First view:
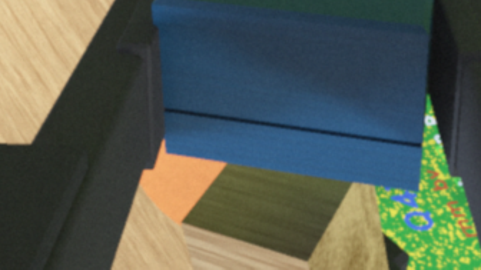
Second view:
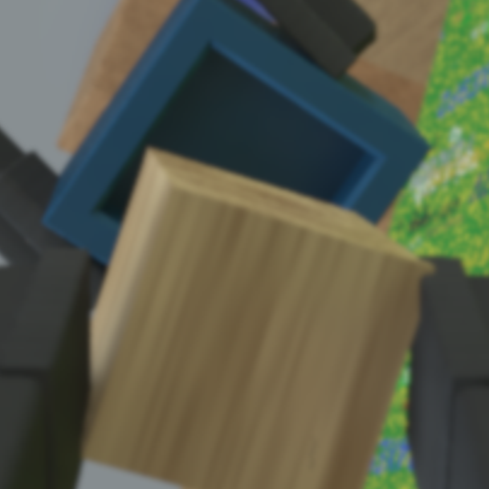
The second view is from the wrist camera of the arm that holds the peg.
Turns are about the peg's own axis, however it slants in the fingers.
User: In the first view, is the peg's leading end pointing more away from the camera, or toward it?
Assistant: toward
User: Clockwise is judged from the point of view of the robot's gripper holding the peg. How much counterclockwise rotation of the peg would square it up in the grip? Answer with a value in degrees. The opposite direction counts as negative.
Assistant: 17
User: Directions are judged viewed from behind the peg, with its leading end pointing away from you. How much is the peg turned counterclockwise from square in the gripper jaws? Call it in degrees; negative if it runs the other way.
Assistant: -17
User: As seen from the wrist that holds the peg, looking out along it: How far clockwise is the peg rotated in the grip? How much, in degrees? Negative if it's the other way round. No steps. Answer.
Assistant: 17
